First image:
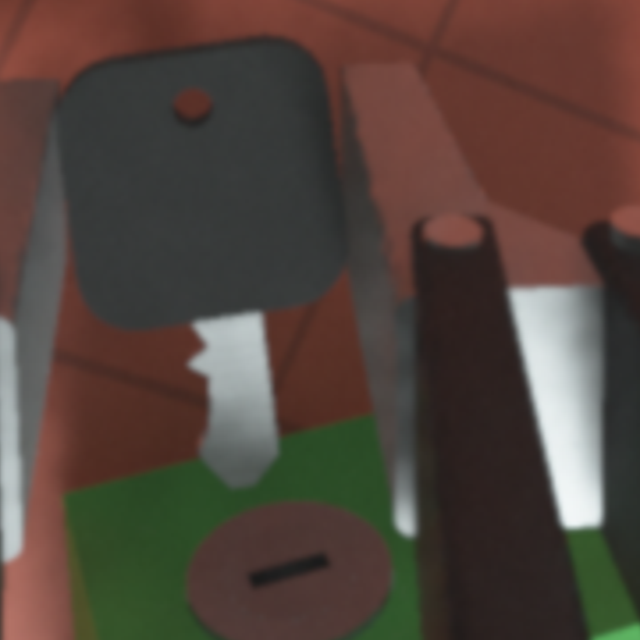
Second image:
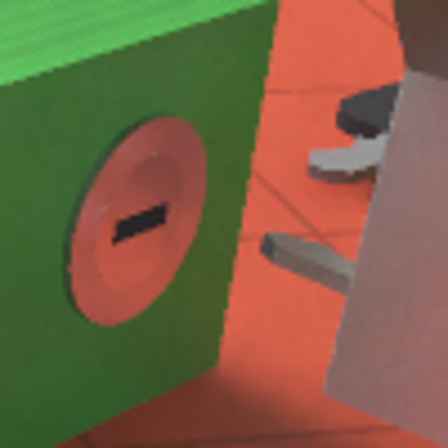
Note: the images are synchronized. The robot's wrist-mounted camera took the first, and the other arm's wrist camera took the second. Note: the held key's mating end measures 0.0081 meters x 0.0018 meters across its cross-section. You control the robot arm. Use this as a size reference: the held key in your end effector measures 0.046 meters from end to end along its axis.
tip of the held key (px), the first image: (242, 481)
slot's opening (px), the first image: (289, 570)
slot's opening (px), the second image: (140, 222)
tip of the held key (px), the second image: (267, 240)
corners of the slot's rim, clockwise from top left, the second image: (114, 222), (168, 200), (165, 223), (111, 245)
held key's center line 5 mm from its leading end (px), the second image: (310, 259)
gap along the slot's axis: 12.2 mm
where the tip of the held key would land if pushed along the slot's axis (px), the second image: (169, 200)
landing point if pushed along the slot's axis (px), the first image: (250, 590)
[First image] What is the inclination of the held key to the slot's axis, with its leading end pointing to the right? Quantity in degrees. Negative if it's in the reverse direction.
+3.1
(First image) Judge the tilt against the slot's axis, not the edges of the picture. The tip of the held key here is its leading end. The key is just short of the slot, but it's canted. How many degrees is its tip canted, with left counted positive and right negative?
-3.1°
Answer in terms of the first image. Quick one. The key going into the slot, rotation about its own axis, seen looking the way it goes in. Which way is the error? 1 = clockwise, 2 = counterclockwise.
1
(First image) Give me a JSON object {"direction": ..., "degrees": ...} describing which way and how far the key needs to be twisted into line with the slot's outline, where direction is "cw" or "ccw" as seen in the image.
{"direction": "ccw", "degrees": 13.4}
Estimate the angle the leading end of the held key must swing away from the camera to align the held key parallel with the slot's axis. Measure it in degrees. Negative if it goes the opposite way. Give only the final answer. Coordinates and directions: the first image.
+1.4
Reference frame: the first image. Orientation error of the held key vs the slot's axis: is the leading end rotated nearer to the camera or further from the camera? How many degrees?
nearer, 1.4°
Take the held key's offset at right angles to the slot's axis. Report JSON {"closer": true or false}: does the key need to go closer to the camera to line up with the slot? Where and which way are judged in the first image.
{"closer": false}
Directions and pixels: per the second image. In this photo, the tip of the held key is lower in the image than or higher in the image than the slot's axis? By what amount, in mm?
higher, 3.2 mm
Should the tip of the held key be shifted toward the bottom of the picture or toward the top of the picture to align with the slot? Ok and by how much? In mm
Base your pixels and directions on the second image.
down, 3.2 mm
